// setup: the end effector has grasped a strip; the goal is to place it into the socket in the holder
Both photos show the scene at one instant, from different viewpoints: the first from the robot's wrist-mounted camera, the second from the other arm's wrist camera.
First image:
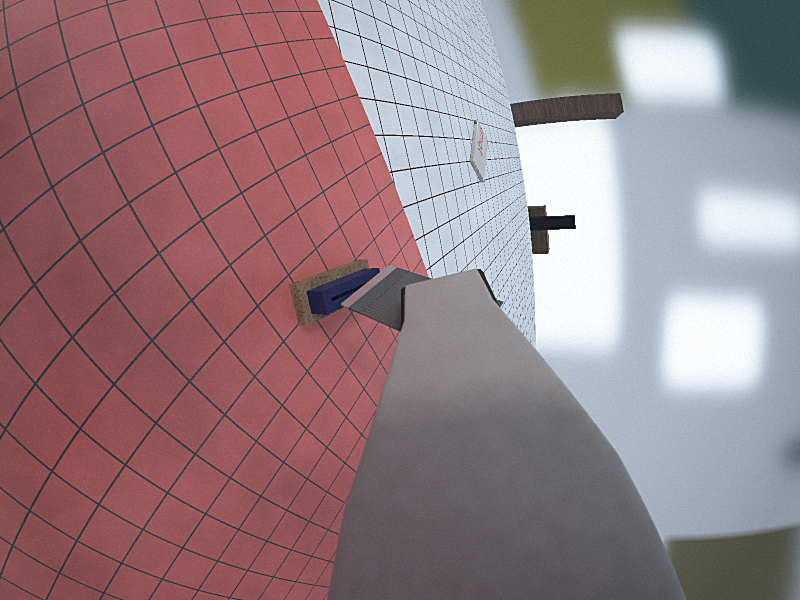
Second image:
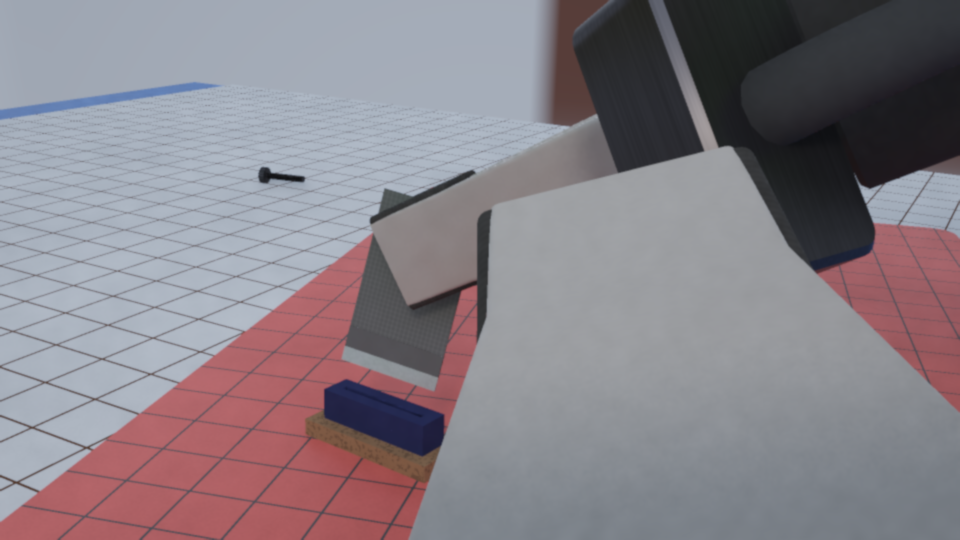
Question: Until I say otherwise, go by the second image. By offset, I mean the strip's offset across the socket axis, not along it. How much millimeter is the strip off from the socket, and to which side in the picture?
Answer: 1.4 mm to the right

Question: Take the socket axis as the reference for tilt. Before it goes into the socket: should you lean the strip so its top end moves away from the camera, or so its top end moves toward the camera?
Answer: toward

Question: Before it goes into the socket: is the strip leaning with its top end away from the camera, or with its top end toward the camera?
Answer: away

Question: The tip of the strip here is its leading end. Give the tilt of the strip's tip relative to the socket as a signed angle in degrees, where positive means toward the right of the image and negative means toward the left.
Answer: -14°

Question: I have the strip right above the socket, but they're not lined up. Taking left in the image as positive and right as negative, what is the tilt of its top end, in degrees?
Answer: -14°

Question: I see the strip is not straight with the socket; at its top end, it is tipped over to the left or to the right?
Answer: It is tipped to the right.

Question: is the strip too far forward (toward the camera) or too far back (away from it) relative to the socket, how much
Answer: too far forward, 6.2 mm

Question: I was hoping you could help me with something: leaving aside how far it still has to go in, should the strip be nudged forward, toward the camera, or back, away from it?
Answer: back
